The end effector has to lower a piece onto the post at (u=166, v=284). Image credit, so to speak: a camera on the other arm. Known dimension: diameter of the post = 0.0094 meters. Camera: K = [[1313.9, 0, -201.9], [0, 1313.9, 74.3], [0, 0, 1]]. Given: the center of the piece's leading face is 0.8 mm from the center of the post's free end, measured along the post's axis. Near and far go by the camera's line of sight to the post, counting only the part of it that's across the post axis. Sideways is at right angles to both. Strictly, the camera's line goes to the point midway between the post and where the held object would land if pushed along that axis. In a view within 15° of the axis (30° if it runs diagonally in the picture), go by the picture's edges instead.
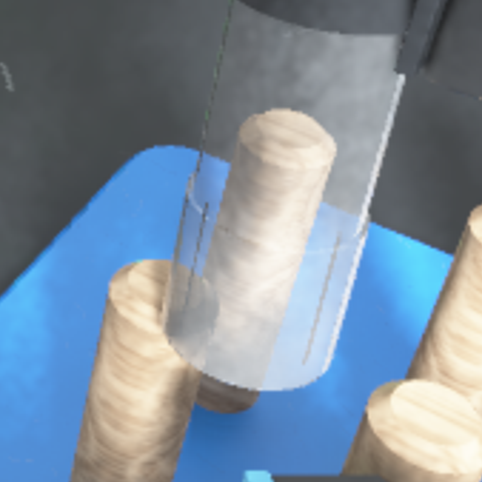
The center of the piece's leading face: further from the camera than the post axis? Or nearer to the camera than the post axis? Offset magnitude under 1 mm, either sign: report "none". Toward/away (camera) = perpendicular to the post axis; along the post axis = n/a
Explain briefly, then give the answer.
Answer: Leading end at (244, 336), post at (166, 284)
Gap along the axis ≈ 0.8 mm
Pushed straight on, it lands at (242, 343)
Its miss has a component of 34.3 px nearer to the camera
Scale that way ≈ 8.08 px/mm
Offset = 34.3 / 8.08 = 4.2 mm
Answer: nearer
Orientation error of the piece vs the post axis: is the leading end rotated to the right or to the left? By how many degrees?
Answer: right, 2 degrees
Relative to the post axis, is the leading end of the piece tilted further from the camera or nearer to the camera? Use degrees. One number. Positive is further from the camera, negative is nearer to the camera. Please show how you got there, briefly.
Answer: If it were straight, the piece would be seen about 47° from end-on
It's seen about 53° from end-on
Its back end leans 53 - 47 = 6° further from the camera, so its leading end points nearer to the camera
Answer: -6
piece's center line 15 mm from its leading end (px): (281, 183)
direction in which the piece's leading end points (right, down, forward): [-0.02, 0.87, 0.49]
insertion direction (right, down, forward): [-0.01, 0.82, 0.57]
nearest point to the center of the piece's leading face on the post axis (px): (168, 278)
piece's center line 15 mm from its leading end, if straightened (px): (285, 195)
